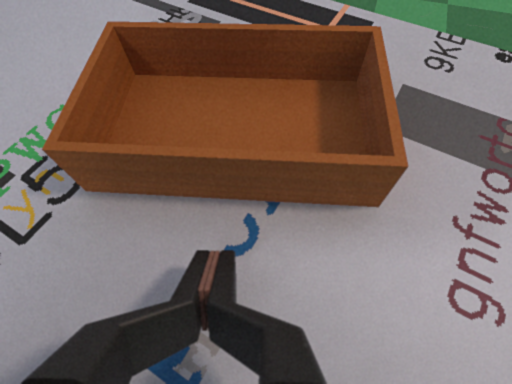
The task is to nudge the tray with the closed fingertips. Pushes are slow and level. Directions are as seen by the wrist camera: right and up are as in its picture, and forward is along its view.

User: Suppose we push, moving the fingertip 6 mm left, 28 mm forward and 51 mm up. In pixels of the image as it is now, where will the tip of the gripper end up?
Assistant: (211, 137)

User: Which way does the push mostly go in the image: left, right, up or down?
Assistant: up

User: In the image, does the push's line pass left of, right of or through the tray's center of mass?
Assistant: Left of it

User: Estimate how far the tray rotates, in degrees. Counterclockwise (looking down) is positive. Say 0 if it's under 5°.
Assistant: -6
